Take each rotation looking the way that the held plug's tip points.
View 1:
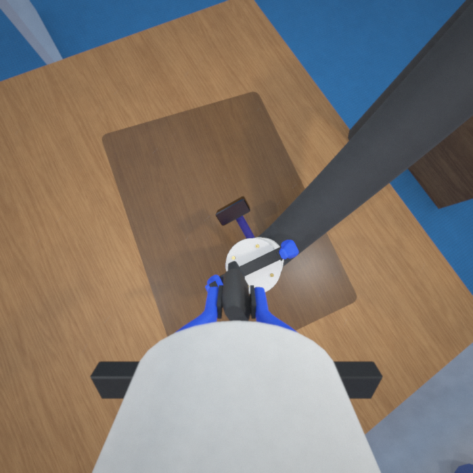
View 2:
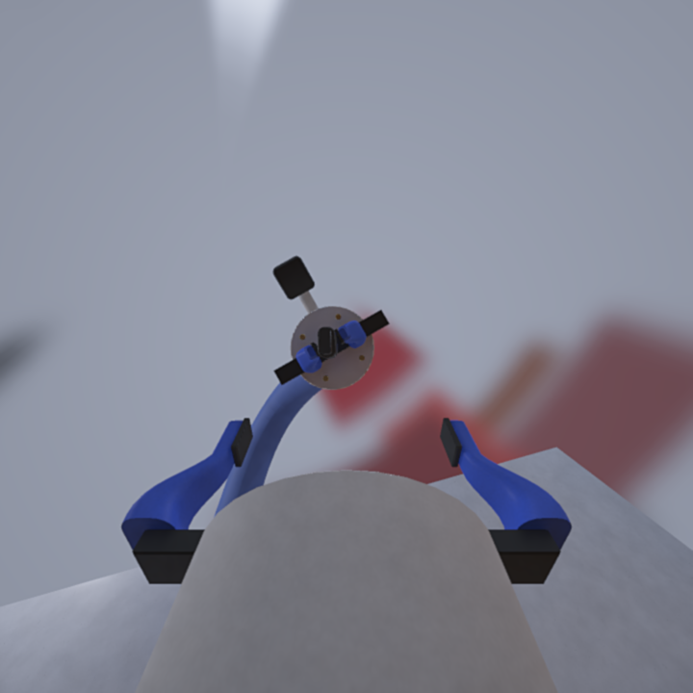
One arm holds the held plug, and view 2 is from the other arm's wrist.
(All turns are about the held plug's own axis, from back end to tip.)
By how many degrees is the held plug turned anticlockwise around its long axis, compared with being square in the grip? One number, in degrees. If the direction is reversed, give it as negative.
27
